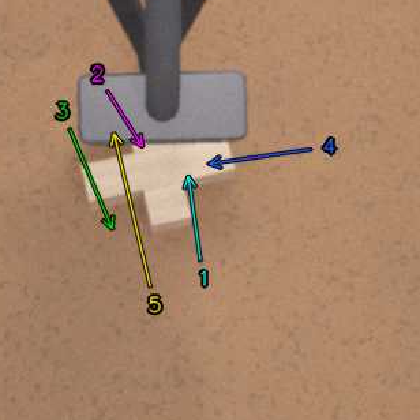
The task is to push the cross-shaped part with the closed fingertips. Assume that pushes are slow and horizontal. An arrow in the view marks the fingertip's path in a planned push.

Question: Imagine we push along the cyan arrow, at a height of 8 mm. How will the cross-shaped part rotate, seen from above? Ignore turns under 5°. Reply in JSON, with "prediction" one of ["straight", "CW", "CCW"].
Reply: {"prediction": "CCW"}

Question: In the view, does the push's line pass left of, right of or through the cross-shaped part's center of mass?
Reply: Right of it

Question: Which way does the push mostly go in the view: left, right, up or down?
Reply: up
